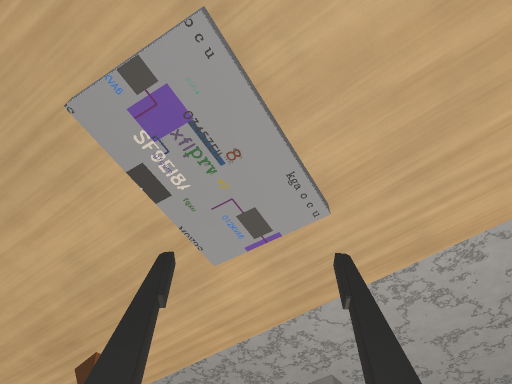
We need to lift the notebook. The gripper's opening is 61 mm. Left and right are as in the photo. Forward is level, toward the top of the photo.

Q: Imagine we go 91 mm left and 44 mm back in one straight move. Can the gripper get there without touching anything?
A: Yes
